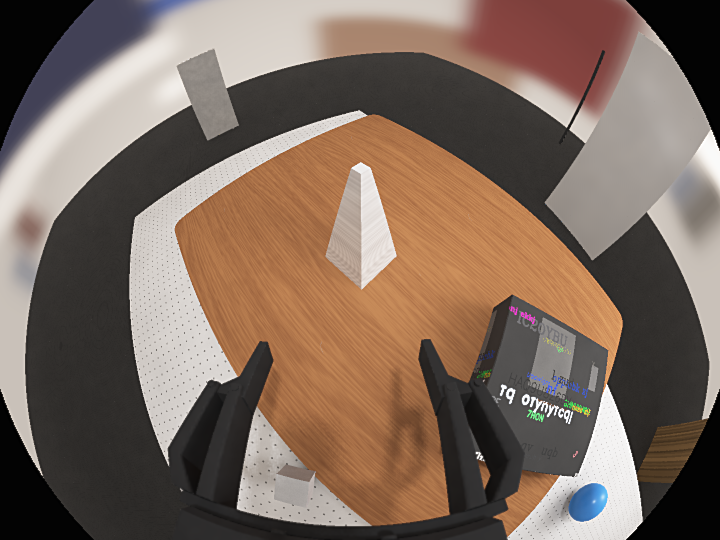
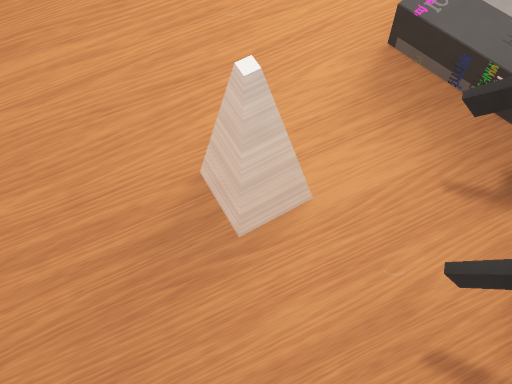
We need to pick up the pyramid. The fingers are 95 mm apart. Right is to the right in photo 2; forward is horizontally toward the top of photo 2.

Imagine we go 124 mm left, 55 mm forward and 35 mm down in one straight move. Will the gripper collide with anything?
No
